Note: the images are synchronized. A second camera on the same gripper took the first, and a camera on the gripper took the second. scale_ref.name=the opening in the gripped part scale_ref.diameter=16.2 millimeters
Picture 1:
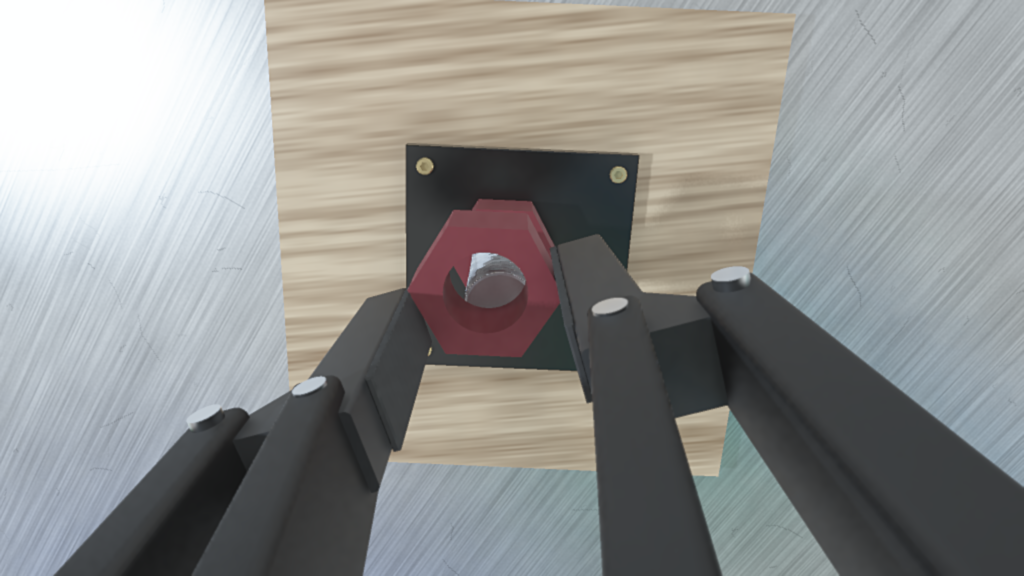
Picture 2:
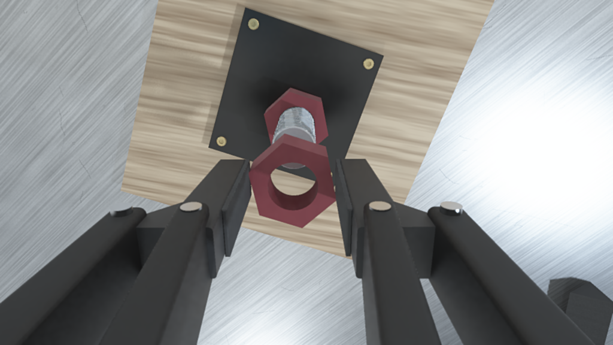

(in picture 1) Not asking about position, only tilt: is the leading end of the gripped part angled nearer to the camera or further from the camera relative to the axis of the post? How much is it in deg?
1° nearer

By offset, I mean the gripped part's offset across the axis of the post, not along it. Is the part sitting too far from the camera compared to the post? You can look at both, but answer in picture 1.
No
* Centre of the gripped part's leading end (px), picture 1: (488, 271)
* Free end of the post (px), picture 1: (500, 307)
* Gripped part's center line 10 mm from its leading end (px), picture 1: (486, 287)
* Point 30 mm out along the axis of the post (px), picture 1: (497, 368)
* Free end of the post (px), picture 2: (293, 148)
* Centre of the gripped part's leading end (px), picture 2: (293, 173)
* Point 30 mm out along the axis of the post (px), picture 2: (290, 177)
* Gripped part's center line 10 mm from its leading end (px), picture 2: (293, 183)
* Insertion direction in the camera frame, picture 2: [0.01, -0.32, 0.95]
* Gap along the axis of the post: 1 mm
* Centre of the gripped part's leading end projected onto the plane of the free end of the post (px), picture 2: (293, 172)
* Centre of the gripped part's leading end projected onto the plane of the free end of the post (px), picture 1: (488, 269)

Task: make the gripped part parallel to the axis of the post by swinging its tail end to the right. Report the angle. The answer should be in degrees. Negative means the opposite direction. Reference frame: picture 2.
0
